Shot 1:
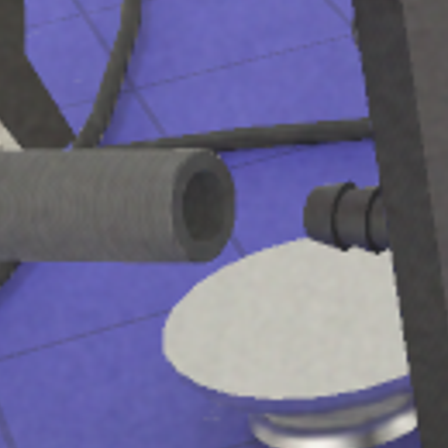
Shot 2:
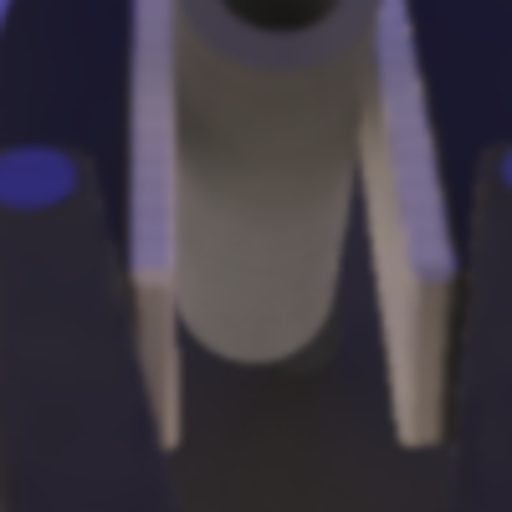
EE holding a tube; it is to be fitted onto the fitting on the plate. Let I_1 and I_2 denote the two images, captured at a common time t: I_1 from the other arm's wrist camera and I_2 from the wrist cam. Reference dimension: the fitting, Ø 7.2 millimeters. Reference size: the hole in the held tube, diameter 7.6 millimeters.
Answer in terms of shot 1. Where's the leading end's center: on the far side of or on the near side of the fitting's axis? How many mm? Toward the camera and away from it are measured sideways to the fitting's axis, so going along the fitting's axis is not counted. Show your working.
Shot 1: leading end at [204, 206], fitting at [316, 213]
Shot 2: leading end at [253, 280], fitting at [299, 288]
Let g be the gap along the axis, d the offset away from shot 1's camera, and s the offset downward in shot 1
s ≈ 0.3 mm
In shot 1 it looks 11.4 mm out along the axis: 0.88 g - 0.47 d = 11.4
In shot 2 it looks -3.4 mm across the axis (right is positive): 0.84 d - 0.55 s = -3.4
Solving: g = 10.9 mm, d = -3.9 mm
So: 3.9 mm to the near side
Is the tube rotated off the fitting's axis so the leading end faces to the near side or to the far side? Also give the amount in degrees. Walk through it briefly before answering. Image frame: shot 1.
Leading end at [204, 206]
20 mm back along its center line: [49, 205]
If it were straight, that would be at [39, 191]
The difference has a component of 10.6 px to the far side
At about 5.43 px/mm, that's 10.6 / 5.43 = 2.0 mm
Its rear end leans asin(2.0 / 20) = 6° that way, so its leading end points to the near side
So: 6° to the near side
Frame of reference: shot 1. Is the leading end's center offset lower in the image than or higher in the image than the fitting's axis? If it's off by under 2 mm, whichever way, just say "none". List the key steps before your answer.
Leading end at [204, 206], fitting at [316, 213]
Gap along the axis ≈ 10.9 mm
Pushed straight on, it lands at [297, 214]
Its miss has a component of 2.9 px toward the bottom of the picture
Scale that way ≈ 9.76 px/mm
Offset = 2.9 / 9.76 = 0.3 mm
So: none
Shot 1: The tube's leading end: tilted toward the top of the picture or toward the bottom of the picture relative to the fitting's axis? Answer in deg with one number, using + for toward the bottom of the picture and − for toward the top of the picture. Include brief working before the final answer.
Leading end at [204, 206]
20 mm back along its center line: [49, 205]
If it were straight, that would be at [39, 191]
The difference has a component of 13.1 px toward the bottom of the picture
At about 9.43 px/mm, that's 13.1 / 9.43 = 1.4 mm
Its rear end leans asin(1.4 / 20) = 4° that way, so its leading end points toward the top of the picture
So: -4
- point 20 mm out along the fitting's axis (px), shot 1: [148, 198]
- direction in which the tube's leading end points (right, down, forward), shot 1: [0.91, -0.02, -0.41]
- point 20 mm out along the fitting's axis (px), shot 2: [299, 225]
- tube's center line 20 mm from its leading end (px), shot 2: [262, 178]
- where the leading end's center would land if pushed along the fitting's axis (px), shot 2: [255, 312]
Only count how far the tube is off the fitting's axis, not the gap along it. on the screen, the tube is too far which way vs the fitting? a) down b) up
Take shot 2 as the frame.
a
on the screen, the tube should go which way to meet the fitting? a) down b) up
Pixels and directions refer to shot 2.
b
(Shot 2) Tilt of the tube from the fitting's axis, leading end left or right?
left
